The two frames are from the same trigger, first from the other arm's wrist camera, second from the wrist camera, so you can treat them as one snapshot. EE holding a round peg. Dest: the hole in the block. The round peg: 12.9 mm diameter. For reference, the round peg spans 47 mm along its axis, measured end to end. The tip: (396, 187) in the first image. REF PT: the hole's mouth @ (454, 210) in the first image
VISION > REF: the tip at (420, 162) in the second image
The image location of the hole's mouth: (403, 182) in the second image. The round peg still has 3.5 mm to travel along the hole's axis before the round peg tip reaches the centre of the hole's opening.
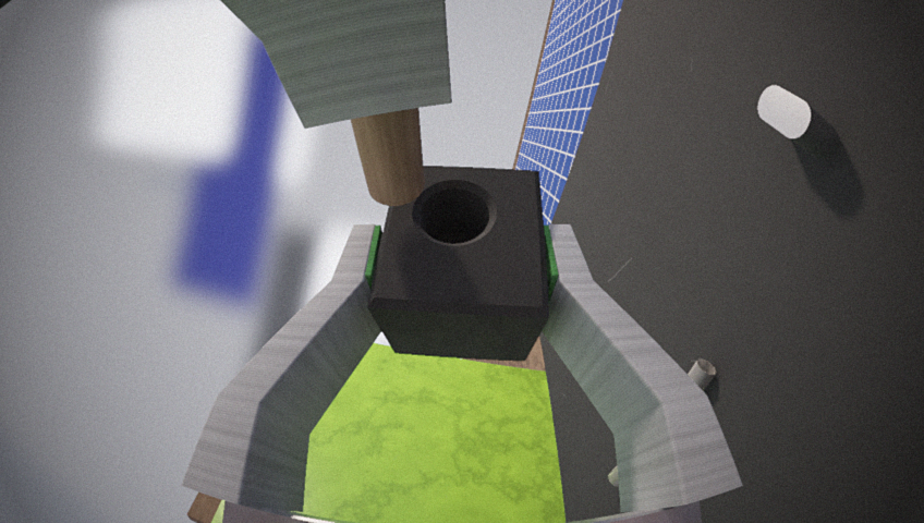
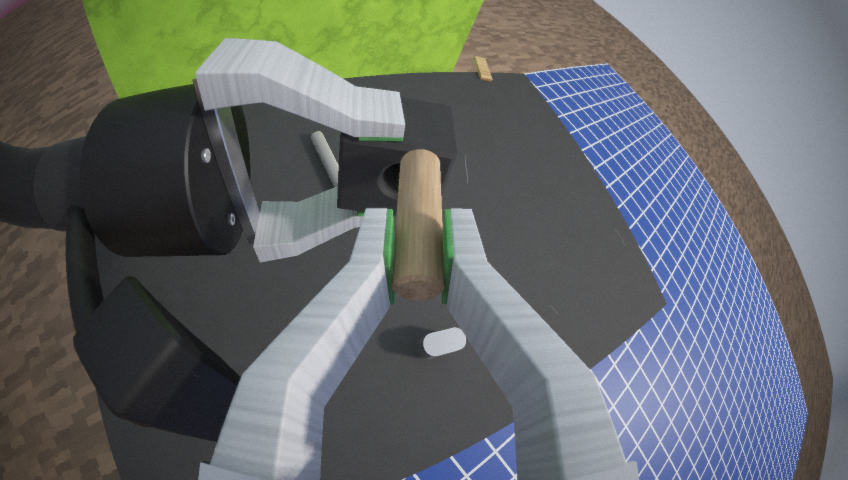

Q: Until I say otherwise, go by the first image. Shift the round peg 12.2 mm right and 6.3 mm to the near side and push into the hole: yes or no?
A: Yes. It's already straight, so go ahead.
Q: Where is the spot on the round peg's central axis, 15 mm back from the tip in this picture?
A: (388, 137)
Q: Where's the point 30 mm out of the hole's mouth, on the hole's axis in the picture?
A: (449, 98)
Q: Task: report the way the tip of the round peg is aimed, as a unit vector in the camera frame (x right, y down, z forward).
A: [-0.02, 0.51, 0.86]
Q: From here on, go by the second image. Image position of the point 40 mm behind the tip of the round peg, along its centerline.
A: (418, 267)
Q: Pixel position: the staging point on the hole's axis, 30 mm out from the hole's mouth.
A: (400, 249)
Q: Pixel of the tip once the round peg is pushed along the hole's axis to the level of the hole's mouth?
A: (420, 155)
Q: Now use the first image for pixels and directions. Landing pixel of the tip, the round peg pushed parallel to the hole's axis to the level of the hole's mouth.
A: (398, 197)
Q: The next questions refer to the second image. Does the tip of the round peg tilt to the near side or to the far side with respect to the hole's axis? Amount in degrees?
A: Near side, 2 deg
